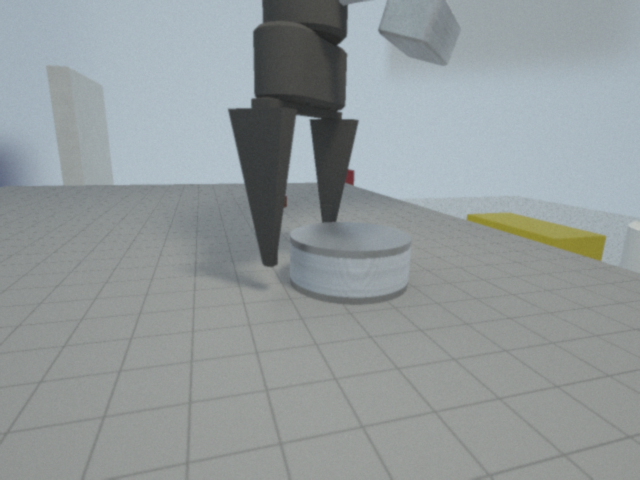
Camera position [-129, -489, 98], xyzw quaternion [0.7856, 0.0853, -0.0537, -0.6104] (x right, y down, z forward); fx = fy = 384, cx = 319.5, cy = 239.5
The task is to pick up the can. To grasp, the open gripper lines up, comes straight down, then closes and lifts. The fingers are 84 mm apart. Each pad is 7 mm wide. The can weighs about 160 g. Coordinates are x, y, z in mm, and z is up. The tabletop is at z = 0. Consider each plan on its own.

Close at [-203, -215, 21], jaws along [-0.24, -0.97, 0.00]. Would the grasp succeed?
No

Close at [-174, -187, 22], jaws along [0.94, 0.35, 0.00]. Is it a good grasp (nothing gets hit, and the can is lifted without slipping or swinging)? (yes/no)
no

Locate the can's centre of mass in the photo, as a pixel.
[349, 257]
